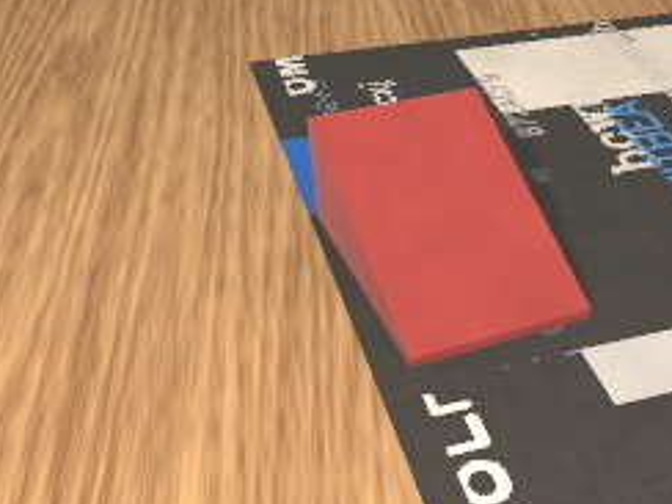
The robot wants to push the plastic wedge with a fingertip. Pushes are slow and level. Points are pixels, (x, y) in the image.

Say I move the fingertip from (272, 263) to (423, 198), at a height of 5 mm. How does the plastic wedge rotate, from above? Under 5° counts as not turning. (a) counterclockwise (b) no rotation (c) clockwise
c
